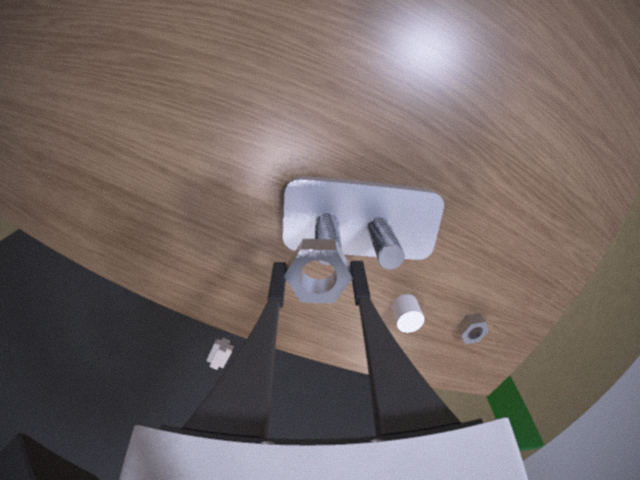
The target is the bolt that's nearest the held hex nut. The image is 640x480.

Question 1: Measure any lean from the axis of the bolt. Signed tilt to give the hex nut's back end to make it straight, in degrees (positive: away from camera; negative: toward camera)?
+5.7°
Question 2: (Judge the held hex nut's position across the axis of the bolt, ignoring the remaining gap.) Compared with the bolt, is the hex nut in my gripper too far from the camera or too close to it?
It's too close to the camera.
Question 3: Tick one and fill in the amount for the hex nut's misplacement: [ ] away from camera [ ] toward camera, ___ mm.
Toward camera, 6.3 mm
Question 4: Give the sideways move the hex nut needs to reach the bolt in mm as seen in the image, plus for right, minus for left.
+6.1 mm
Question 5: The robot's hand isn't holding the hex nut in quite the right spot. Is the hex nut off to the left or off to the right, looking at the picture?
It's off to the left.
